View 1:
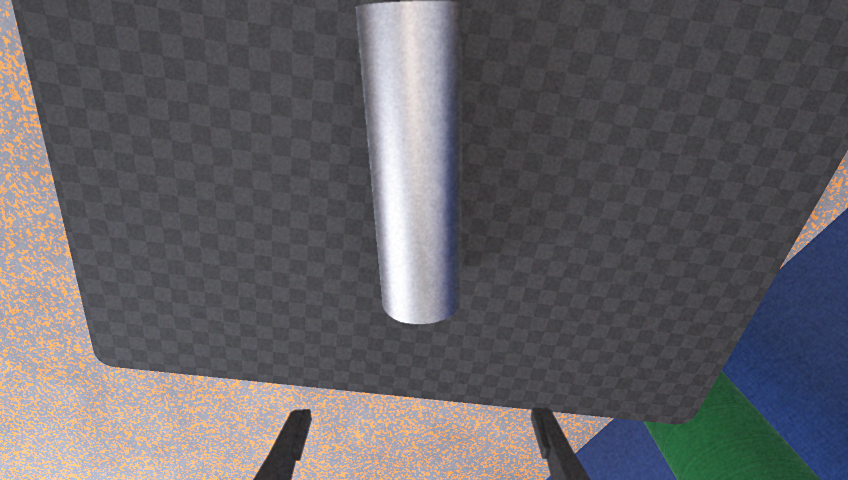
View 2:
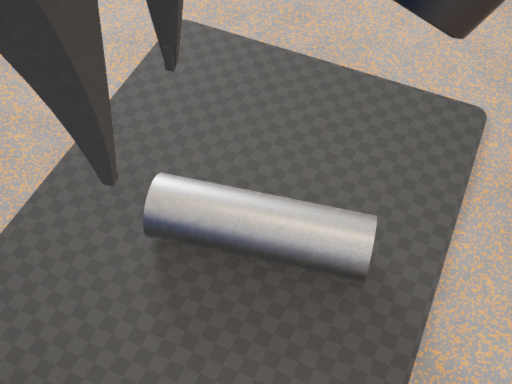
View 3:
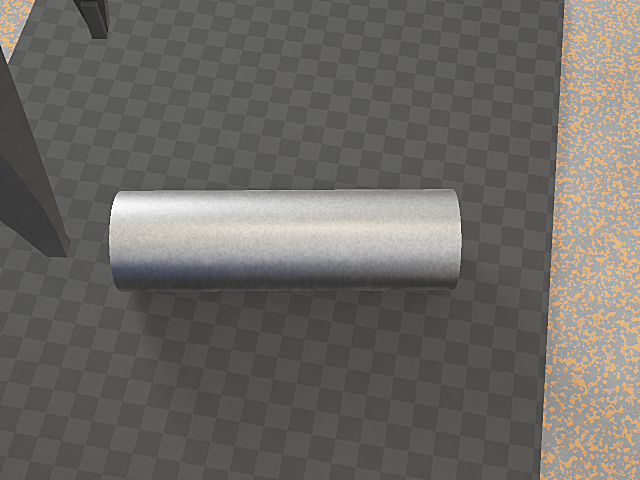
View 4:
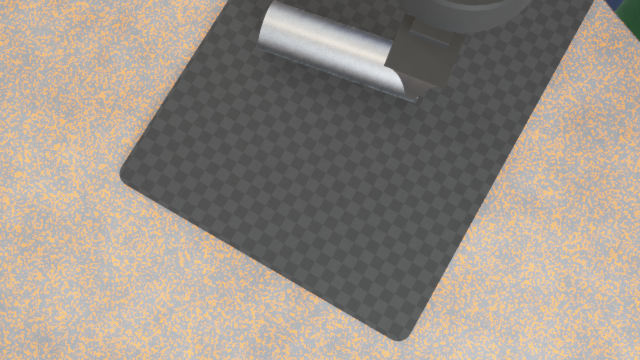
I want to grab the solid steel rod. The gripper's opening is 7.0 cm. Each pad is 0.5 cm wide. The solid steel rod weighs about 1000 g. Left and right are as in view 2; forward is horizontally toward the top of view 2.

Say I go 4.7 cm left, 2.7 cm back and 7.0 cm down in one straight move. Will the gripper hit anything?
No.
